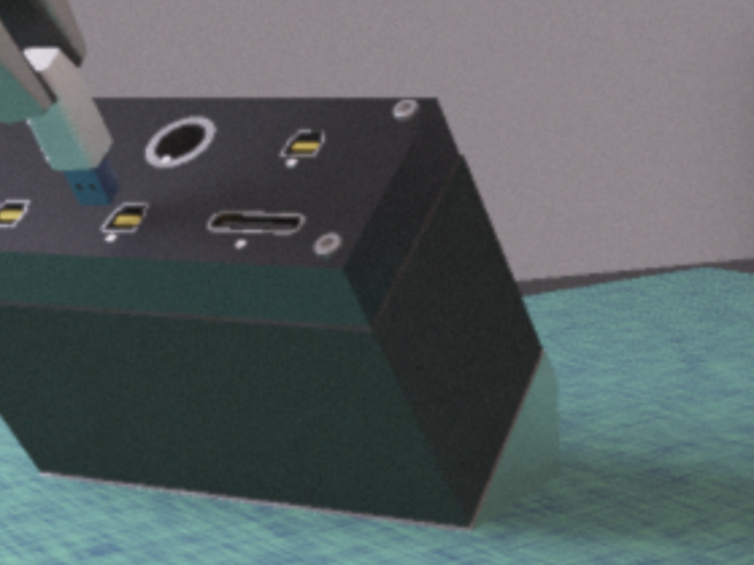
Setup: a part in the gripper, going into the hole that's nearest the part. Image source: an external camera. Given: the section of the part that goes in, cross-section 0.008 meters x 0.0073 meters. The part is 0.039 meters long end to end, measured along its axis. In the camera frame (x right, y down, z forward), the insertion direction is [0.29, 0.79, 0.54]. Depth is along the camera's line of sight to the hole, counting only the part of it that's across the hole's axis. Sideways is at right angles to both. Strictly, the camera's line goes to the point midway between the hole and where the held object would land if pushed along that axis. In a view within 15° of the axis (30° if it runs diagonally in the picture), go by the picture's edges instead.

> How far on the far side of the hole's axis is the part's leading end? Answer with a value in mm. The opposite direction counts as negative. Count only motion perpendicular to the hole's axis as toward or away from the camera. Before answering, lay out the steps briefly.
Leading end at (102, 194), hole at (126, 217)
Gap along the axis ≈ 7.1 mm
Pushed straight in, it lands at (115, 216)
Its miss has a component of 6.2 px to the far side
Scale that way ≈ 2.43 px/mm
Offset = 6.2 / 2.43 = 2.6 mm
So: 2.6
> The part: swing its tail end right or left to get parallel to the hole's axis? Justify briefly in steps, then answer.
Leading end at (102, 194)
30 mm back along its center line: (51, 93)
If it were straight, that would be at (44, 94)
The difference has a component of 7.3 px right
At about 4.77 px/mm, that's 7.3 / 4.77 = 1.5 mm
Its tail end leans asin(1.5 / 30) = 3° that way, so its leading end points left
So: left
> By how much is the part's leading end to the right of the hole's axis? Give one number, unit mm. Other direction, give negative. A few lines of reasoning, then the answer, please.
Leading end at (102, 194), hole at (126, 217)
Gap along the axis ≈ 7.1 mm
Pushed straight in, it lands at (115, 216)
Its miss has a component of 9.5 px left
Scale that way ≈ 4.52 px/mm
Offset = 9.5 / 4.52 = 2.1 mm
So: -2.1
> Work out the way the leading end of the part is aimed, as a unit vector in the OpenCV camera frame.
[0.23, 0.80, 0.55]
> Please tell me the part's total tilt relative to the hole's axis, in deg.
3°
